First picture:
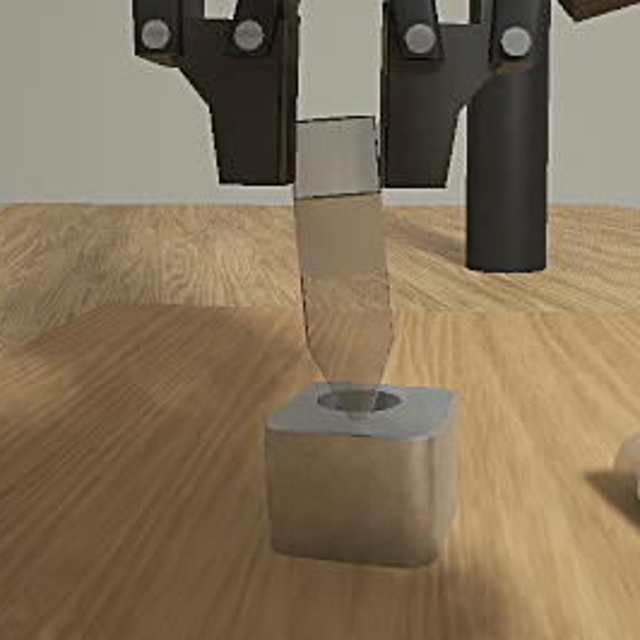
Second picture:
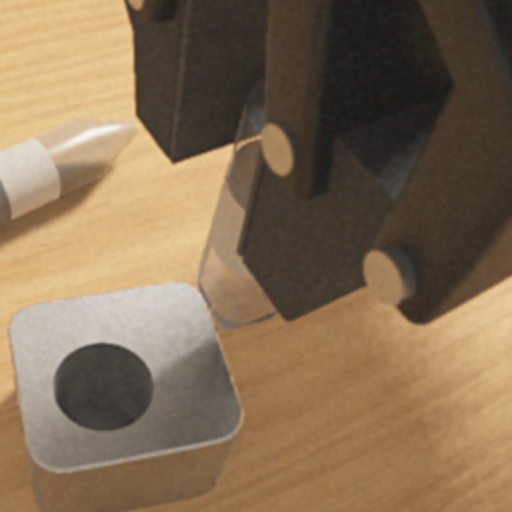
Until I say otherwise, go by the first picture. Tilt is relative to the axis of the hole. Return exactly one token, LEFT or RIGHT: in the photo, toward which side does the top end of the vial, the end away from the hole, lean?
LEFT
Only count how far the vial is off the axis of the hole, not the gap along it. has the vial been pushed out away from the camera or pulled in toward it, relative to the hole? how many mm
pulled in toward the camera, 23.0 mm
